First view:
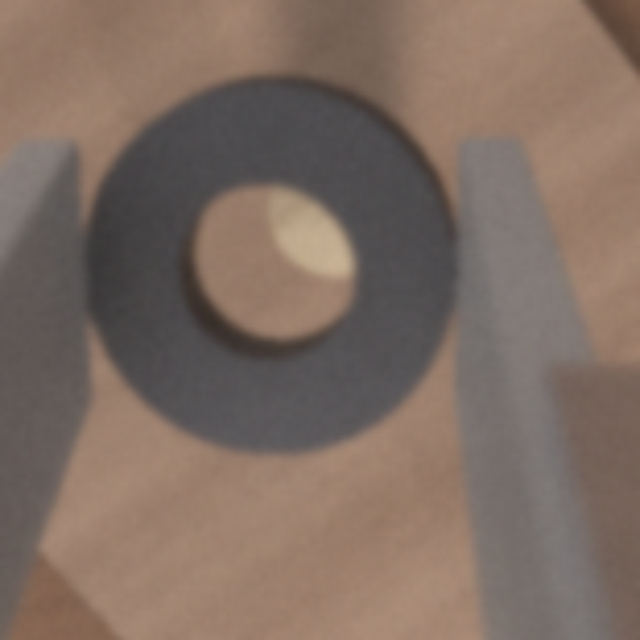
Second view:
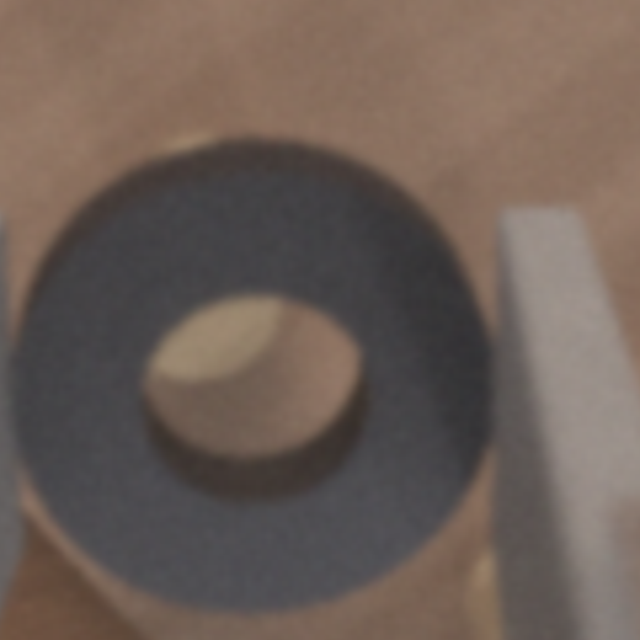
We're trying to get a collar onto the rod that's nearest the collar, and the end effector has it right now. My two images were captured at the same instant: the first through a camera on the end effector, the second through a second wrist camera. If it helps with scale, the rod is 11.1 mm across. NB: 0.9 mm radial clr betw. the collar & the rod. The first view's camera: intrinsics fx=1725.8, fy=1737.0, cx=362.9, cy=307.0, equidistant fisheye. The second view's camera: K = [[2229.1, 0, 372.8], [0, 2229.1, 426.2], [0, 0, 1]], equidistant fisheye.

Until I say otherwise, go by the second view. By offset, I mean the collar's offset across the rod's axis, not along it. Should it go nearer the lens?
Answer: No
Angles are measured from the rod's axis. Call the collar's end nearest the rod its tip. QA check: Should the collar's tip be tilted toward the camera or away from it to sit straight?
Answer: The tip should be tilted 3.7° away from the camera.
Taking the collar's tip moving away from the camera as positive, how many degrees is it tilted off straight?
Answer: -3.7°
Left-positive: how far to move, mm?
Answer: 3.7 mm
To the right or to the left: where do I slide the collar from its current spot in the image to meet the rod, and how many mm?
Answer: To the left, 3.7 mm
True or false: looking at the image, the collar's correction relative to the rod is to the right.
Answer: False
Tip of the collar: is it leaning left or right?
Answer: Left.
